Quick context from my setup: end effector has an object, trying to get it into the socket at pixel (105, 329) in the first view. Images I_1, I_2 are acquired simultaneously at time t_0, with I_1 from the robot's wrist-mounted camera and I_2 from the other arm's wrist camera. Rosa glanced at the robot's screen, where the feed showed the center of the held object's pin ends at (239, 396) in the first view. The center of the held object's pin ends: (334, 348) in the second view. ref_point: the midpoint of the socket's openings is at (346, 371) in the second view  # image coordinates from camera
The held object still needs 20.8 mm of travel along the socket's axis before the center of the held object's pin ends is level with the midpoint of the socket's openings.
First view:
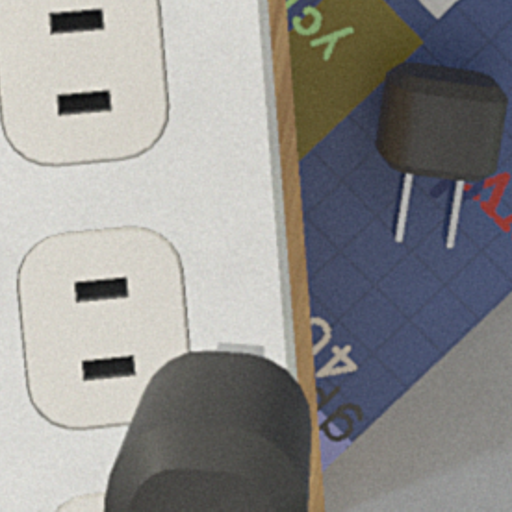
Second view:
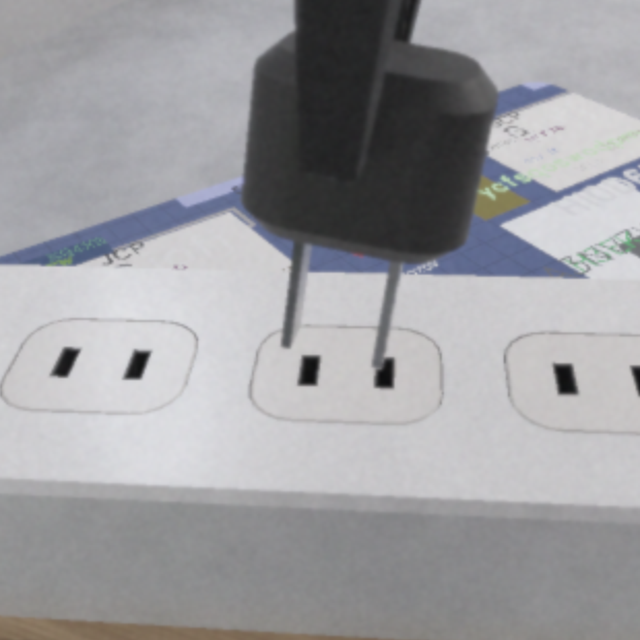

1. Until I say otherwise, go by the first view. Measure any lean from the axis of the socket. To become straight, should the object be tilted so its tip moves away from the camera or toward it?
It should be tilted so its tip moves toward the camera.
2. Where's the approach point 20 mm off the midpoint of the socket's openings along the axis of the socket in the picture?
(89, 407)
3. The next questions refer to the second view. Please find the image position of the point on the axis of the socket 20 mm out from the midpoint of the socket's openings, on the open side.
(345, 272)
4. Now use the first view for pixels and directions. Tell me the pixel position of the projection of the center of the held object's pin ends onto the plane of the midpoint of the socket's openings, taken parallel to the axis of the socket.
(236, 317)
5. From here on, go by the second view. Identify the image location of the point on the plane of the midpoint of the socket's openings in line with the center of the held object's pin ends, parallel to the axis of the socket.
(337, 457)
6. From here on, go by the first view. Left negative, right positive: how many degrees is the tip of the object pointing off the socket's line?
7°
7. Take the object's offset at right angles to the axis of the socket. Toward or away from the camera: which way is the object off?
Toward the camera
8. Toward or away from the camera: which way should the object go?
Away from the camera
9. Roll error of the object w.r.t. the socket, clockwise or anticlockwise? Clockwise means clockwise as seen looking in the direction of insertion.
clockwise
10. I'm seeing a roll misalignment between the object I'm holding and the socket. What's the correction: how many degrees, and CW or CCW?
7° CCW
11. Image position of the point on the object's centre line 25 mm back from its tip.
(218, 498)
